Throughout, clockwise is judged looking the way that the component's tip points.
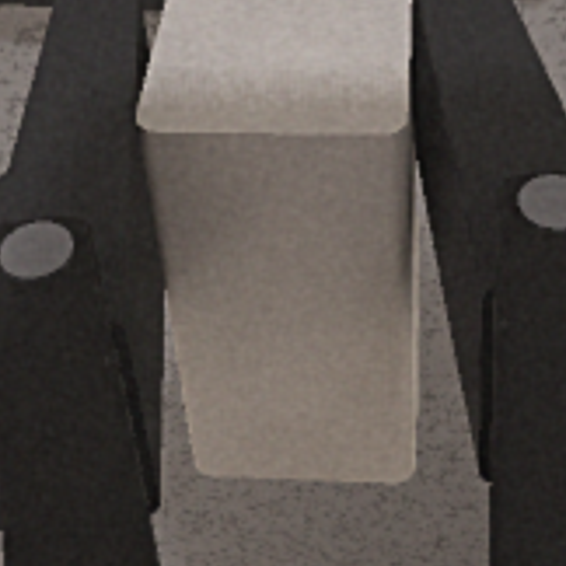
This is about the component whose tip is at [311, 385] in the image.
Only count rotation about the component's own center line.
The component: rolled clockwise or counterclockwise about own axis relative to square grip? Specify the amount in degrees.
clockwise, 9°
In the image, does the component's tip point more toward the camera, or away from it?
away
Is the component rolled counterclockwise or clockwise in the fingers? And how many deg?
clockwise, 9°
